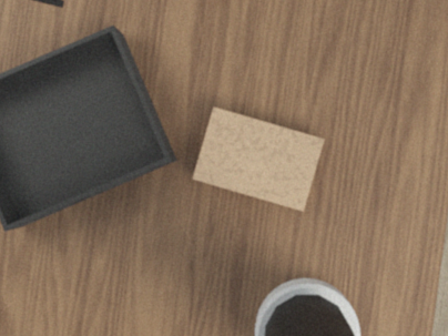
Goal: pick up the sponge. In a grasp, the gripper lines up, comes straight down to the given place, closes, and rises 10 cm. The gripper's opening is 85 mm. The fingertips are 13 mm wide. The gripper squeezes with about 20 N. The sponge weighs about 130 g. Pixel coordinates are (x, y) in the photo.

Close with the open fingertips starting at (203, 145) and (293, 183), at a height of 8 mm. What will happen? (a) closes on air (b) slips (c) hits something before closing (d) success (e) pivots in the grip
c
